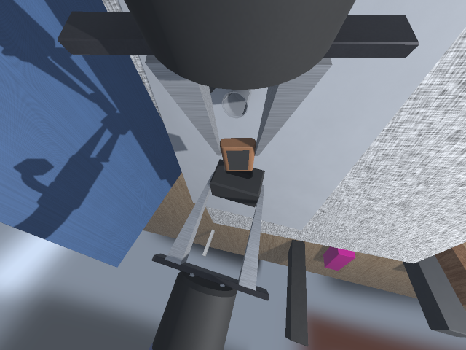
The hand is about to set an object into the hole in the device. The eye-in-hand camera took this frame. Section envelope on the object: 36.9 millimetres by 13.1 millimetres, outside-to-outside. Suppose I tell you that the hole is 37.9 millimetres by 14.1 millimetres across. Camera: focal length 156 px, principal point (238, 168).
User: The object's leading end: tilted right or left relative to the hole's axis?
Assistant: right

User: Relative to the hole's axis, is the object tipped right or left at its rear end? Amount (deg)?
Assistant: 4° left

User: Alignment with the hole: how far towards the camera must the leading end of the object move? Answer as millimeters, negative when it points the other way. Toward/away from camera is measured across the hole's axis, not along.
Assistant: 0

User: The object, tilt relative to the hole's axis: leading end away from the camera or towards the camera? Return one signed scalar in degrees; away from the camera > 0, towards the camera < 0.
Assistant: 4

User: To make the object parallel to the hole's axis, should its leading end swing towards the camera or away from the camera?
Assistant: towards

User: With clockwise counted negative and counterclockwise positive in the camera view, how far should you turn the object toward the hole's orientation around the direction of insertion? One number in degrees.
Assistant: -15°

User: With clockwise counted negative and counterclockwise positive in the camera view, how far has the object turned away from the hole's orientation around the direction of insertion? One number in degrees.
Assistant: +15°

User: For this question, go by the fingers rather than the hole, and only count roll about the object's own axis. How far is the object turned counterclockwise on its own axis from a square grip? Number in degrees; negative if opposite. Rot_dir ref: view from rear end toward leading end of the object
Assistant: 0

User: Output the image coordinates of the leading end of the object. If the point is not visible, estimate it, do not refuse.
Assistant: (238, 167)

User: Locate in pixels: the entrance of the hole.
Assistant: (238, 170)

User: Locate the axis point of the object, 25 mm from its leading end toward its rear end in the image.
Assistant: (238, 157)

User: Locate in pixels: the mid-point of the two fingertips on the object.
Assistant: (237, 153)

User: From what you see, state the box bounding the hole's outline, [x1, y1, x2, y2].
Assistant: [224, 164, 252, 177]

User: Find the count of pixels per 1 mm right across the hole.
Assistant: 0.7

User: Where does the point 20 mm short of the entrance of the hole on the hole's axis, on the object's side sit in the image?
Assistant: (239, 162)

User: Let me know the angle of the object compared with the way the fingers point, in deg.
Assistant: 11

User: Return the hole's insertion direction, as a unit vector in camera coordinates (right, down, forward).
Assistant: [-0.05, 0.53, 0.84]

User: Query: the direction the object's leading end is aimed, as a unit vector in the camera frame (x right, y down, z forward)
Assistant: [0.03, 0.48, 0.88]

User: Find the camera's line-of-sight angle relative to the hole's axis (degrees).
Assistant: 32

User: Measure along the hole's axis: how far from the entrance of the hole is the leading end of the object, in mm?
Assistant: Hard to tell at this size: about 0 to 12 mm. A closer look would settle it.

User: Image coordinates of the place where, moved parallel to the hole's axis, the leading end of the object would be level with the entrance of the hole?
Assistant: (238, 170)
